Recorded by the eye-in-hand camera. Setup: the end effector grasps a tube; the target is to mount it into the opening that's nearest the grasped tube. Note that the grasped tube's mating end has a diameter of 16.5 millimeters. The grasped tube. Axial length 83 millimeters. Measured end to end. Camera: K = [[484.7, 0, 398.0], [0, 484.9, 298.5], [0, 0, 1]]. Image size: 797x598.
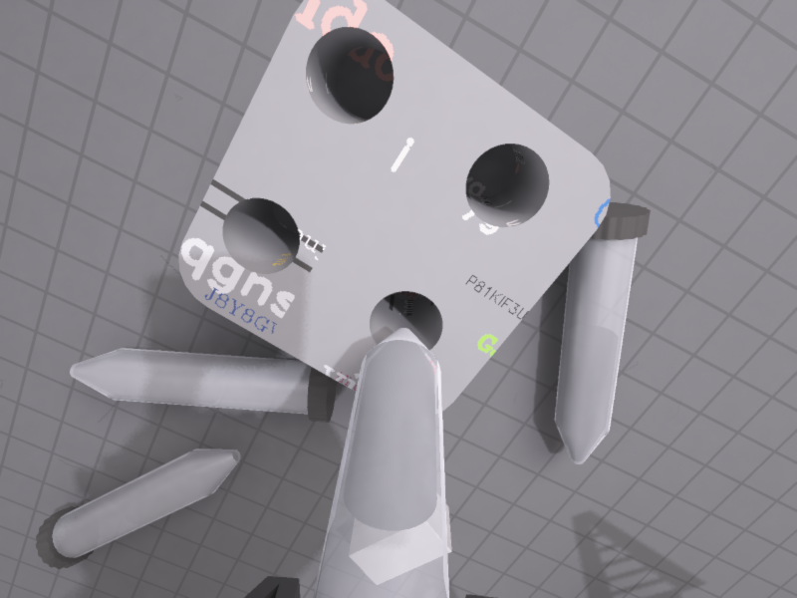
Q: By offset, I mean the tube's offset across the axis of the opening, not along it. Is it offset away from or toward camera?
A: Away
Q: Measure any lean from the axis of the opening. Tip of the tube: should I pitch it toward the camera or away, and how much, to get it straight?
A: Away, 6.1°
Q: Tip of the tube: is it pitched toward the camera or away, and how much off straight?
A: Toward, 6.1°
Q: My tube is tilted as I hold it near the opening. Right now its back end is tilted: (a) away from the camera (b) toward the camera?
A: a
